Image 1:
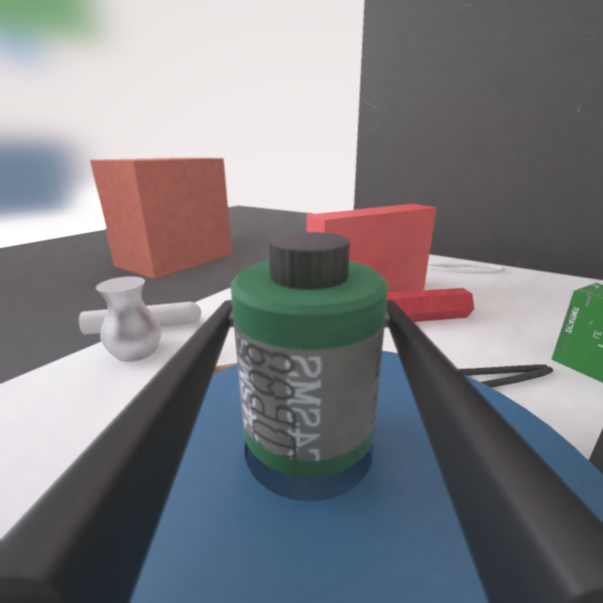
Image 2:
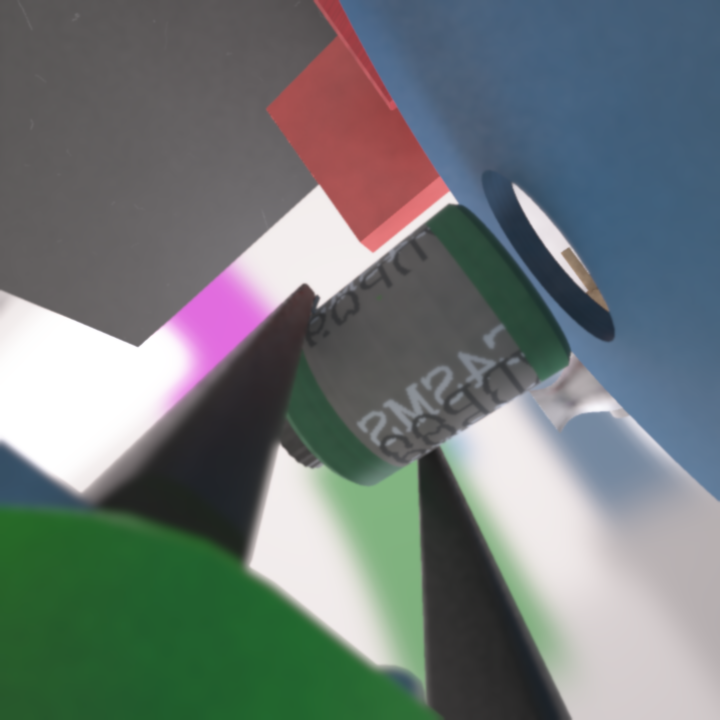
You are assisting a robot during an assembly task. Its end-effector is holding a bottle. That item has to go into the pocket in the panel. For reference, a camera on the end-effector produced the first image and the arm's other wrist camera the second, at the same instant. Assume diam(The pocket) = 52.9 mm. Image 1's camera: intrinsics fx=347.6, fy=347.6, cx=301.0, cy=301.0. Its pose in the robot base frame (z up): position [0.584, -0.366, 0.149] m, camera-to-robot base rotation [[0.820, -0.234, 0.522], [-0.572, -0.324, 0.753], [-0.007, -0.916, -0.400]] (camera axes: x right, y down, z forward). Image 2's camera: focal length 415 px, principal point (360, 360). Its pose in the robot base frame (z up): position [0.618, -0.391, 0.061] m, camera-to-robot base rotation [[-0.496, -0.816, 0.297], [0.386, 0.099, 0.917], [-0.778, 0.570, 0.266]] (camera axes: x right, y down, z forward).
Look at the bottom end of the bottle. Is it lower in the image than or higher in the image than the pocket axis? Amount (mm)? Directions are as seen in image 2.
0.1 mm lower
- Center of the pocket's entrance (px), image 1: (308, 442)
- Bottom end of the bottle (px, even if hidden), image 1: (308, 425)
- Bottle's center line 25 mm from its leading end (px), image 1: (308, 374)
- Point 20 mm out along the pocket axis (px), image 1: (308, 403)
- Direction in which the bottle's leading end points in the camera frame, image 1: [0.01, 0.92, 0.40]
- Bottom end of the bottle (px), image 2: (512, 280)
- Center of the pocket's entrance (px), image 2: (542, 258)
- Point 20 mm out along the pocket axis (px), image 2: (476, 305)
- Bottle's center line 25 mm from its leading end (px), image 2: (433, 335)
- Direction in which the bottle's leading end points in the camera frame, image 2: [0.78, -0.57, -0.27]
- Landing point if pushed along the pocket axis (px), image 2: (543, 258)
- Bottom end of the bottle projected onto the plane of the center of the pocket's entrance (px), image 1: (308, 442)
